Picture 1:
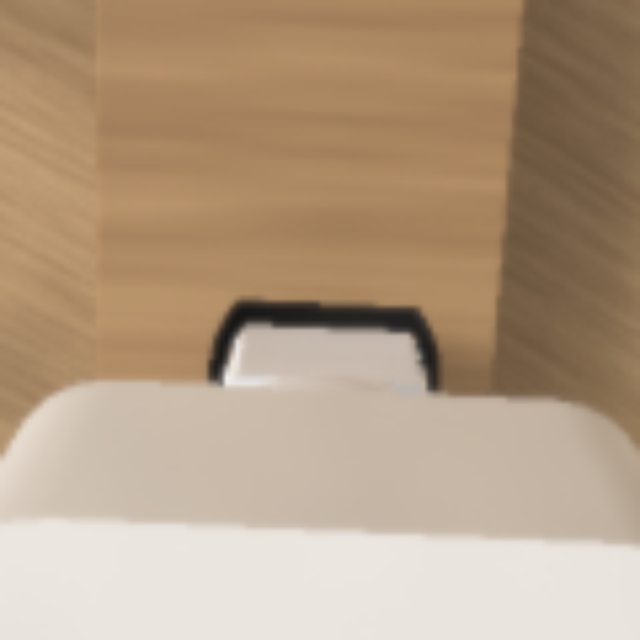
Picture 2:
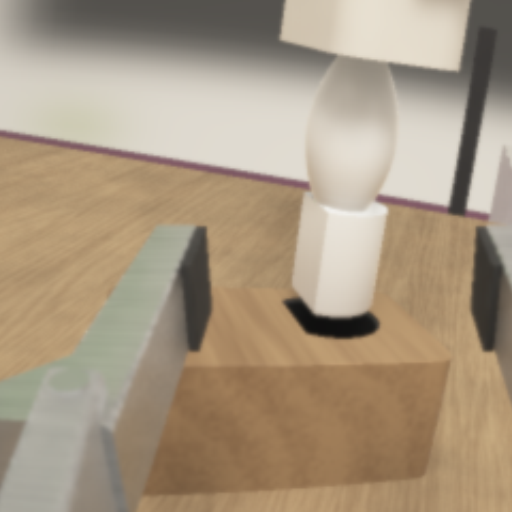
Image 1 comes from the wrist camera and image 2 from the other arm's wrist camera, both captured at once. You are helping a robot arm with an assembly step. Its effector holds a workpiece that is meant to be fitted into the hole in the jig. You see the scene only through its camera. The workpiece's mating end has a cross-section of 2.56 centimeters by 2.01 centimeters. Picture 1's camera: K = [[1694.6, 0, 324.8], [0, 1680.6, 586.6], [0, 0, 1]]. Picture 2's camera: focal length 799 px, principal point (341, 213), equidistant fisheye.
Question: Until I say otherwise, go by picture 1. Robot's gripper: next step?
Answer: It's lined up and straight, so push it straight in.
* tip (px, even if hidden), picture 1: (325, 381)
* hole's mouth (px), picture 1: (324, 377)
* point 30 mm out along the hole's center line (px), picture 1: (324, 440)
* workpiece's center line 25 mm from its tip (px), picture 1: (325, 435)
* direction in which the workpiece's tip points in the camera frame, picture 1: [0.00, -0.36, 0.93]
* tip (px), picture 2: (326, 300)
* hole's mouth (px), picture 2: (326, 316)
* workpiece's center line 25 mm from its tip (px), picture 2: (339, 214)
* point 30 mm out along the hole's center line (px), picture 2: (341, 214)
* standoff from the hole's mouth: 5.0 mm
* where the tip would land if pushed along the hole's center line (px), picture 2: (324, 316)
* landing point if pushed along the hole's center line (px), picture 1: (325, 372)
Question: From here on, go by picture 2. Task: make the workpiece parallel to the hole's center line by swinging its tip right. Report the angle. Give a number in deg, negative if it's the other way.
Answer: 0
